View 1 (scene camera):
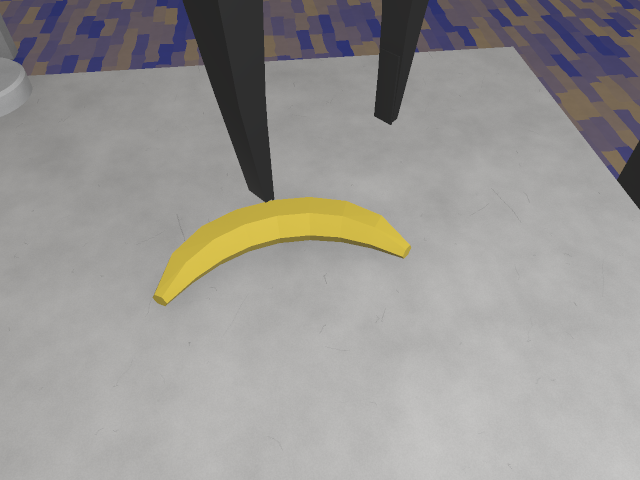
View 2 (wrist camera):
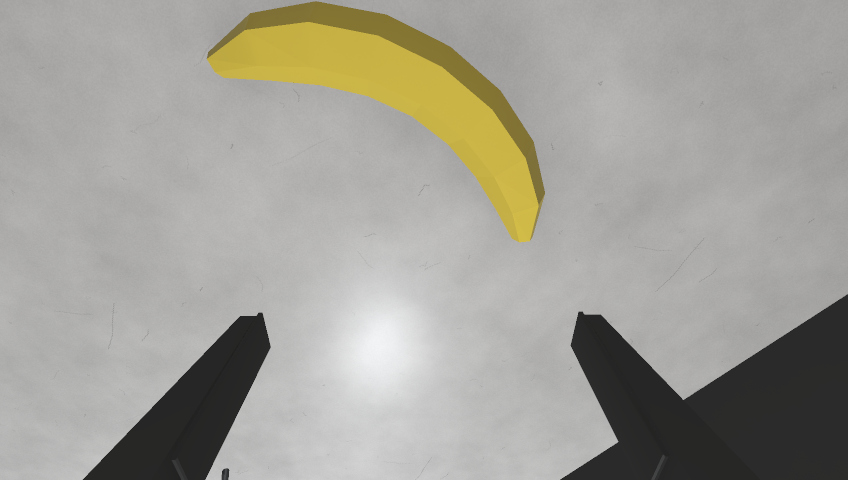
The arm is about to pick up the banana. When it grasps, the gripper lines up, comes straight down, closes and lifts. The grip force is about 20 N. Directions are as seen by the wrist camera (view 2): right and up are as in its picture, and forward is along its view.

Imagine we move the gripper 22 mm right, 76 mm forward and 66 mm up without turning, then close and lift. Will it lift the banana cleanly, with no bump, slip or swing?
Yes.

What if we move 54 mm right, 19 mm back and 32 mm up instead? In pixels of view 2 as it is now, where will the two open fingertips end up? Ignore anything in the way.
(470, 207) and (842, 206)

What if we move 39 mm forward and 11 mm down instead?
(309, 334) and (533, 333)

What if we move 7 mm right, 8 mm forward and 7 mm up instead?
(302, 298) and (587, 297)

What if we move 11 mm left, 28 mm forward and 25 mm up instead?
(269, 240) and (511, 239)

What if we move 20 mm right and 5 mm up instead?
(341, 312) and (647, 311)

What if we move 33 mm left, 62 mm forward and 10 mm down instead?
(251, 319) and (444, 318)

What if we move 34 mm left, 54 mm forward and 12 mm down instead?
(240, 327) and (443, 326)

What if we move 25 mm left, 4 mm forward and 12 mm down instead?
(185, 369) and (481, 368)
